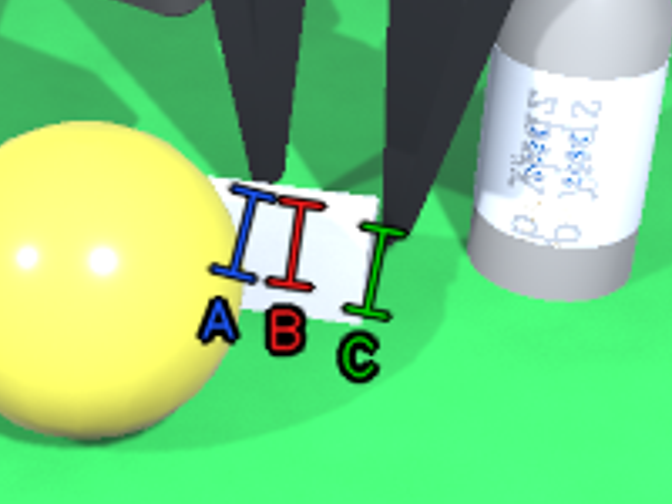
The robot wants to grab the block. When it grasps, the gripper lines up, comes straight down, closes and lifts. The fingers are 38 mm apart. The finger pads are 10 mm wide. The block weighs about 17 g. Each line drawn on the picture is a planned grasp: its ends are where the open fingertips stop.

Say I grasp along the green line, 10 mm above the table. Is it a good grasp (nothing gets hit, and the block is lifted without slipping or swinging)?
Yes.
